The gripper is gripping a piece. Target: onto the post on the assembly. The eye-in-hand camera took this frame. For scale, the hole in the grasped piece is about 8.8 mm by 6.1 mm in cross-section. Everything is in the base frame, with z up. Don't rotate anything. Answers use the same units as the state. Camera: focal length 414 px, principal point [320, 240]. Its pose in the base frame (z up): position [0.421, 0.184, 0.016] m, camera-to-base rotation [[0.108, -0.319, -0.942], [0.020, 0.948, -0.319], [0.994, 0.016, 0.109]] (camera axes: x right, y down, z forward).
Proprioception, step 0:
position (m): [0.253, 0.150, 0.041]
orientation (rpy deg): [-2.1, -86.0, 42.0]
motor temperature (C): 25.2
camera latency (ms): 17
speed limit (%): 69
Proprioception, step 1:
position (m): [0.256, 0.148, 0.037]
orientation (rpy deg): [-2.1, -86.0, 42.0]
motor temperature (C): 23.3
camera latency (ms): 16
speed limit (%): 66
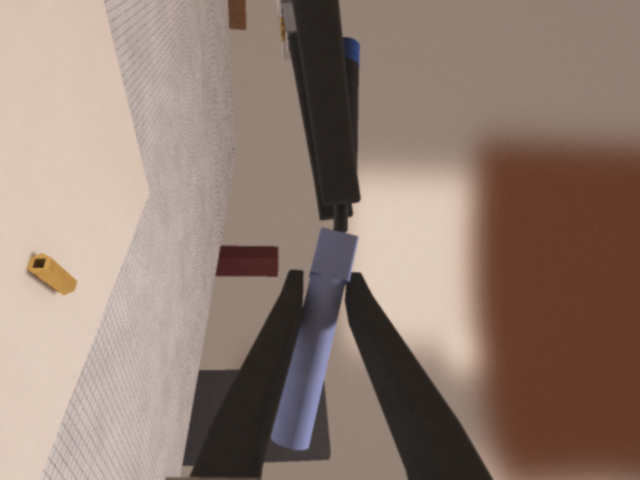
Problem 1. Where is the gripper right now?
[0.256, 0.148, 0.037]
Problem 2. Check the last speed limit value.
66%
